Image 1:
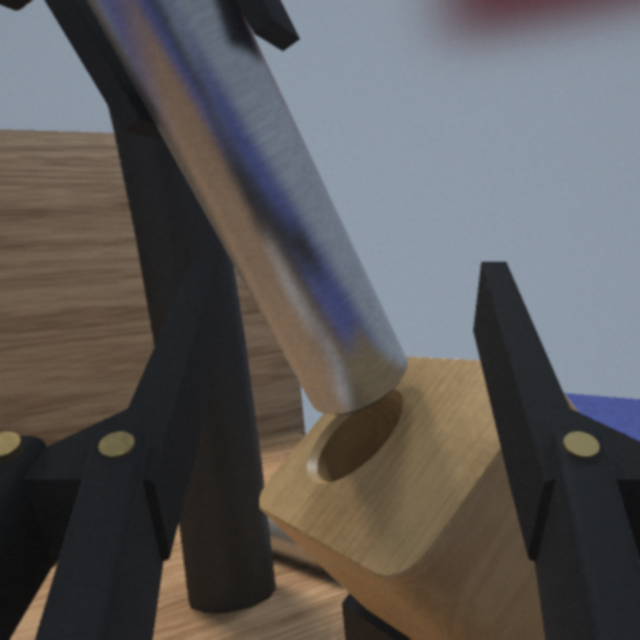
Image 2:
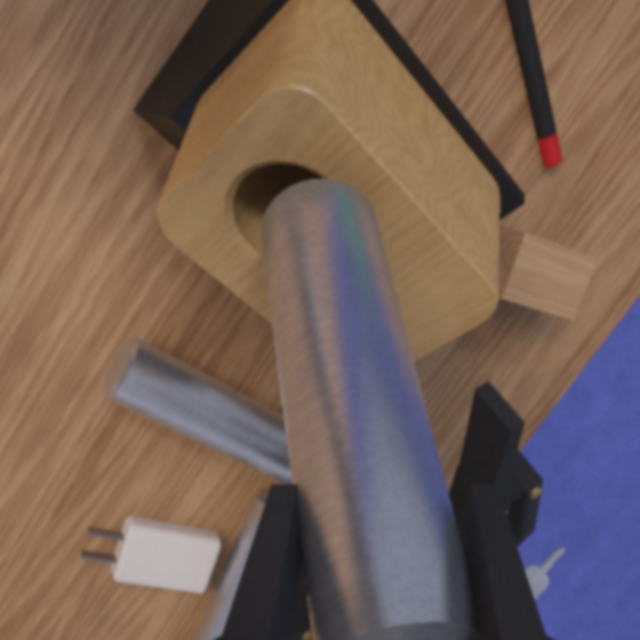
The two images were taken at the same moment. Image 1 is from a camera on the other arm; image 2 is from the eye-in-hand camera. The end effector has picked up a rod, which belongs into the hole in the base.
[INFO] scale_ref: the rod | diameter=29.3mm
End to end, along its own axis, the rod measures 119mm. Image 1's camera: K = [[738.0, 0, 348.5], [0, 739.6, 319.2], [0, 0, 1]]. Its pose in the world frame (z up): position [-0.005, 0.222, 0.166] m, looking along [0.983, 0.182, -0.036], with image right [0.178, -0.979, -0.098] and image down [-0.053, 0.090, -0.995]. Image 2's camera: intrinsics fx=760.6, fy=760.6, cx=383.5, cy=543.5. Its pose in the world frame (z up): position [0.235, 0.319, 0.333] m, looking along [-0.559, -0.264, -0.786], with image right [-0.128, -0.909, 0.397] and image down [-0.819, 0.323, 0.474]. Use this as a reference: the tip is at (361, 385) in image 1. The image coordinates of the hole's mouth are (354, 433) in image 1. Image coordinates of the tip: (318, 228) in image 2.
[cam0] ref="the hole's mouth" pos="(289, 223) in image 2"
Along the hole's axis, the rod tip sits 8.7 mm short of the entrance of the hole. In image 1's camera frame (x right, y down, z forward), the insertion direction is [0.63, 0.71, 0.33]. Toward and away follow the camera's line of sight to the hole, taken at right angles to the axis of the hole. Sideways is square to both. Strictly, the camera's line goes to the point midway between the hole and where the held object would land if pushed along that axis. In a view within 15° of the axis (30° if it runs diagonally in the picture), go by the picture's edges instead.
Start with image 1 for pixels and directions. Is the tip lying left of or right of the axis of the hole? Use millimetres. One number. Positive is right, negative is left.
10.7
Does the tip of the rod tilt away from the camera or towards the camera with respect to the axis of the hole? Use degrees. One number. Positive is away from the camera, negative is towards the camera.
6
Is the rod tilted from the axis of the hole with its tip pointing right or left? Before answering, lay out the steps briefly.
Tip at (361, 385)
50 mm back along its center line: (280, 228)
If it were straight, that would be at (239, 252)
The difference has a component of 45.5 px right
At about 3.96 px/mm, that's 45.5 / 3.96 = 11.5 mm
Its rear end leans asin(11.5 / 50) = 13° that way, so its tip points left
So: left
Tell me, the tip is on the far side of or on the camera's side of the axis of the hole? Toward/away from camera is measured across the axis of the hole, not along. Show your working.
Image 1: tip at (361, 385), hole at (354, 433)
Image 2: tip at (318, 228), hole at (289, 223)
Let g be the gap along the axis, d the offset away from image 1's camera, and s the offset to the right in image 1
s ≈ 10.7 mm
In image 1 it looks 8.0 mm out along the axis: 0.9 g + 0.43 d - 0.01 s = 8.0
In image 2 it looks -0.9 mm out along the axis: 0.61 g - 0.58 d - 0.54 s = -0.9
Solving: g = 8.7 mm, d = 0.7 mm
So: far side
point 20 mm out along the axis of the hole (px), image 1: (307, 385)
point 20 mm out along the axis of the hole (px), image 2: (276, 273)
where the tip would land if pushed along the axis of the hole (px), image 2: (323, 207)
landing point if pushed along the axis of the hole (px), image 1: (381, 406)
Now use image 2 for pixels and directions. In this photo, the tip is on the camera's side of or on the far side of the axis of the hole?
camera's side
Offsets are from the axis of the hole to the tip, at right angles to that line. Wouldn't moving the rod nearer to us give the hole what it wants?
No
